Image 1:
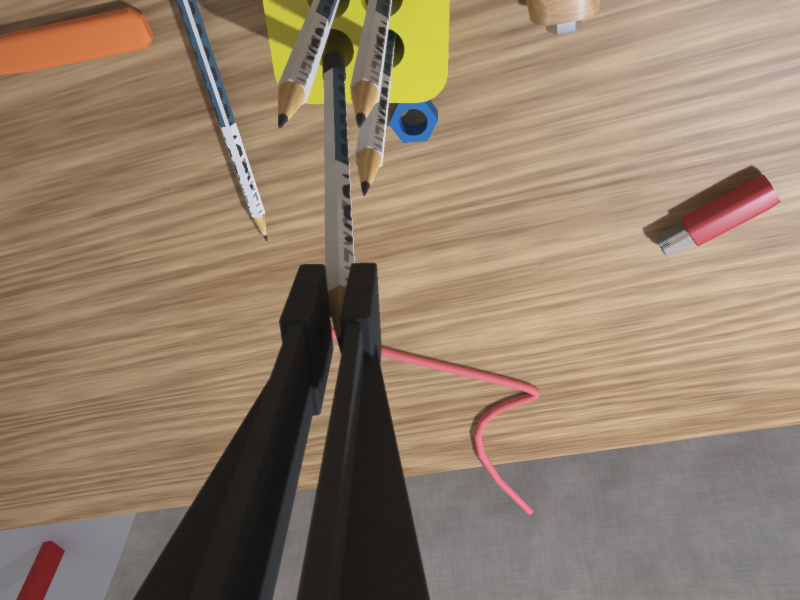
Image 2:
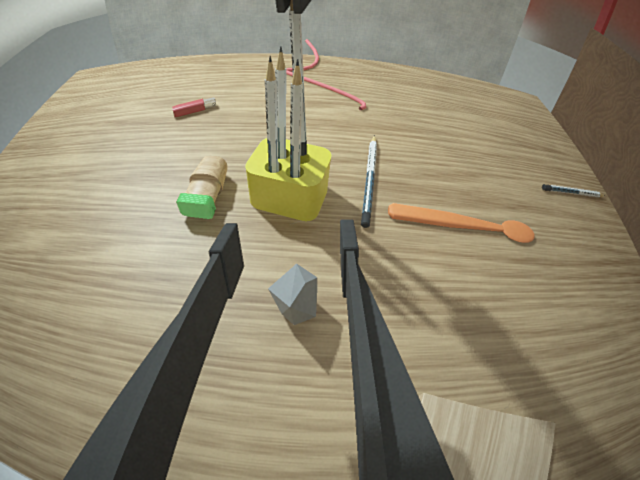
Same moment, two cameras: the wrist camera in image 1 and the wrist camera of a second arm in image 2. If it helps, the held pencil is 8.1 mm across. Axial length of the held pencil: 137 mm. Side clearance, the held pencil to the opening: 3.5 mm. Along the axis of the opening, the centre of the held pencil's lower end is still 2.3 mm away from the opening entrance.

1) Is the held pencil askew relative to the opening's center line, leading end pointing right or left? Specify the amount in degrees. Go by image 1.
Left, 8 deg
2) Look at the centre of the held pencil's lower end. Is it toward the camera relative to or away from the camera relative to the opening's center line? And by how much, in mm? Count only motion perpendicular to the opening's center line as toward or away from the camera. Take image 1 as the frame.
Away, 2.5 mm
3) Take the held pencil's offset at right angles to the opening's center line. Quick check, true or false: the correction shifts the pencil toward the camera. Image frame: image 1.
True
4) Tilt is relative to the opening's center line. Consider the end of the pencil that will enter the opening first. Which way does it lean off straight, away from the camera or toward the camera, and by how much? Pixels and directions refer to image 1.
Toward the camera, 2°
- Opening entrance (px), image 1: [333, 50]
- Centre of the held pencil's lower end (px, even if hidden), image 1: [333, 60]
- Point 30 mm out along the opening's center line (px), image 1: [323, 84]
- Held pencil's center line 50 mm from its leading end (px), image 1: [336, 135]
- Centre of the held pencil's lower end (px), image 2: [302, 153]
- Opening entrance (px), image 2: [301, 158]
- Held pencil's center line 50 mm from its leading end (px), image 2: [299, 99]
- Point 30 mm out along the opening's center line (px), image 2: [303, 128]
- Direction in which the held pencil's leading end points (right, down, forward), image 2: [0.02, 0.68, 0.74]
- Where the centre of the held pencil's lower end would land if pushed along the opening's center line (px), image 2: [302, 156]
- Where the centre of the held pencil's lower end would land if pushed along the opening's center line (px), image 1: [334, 57]
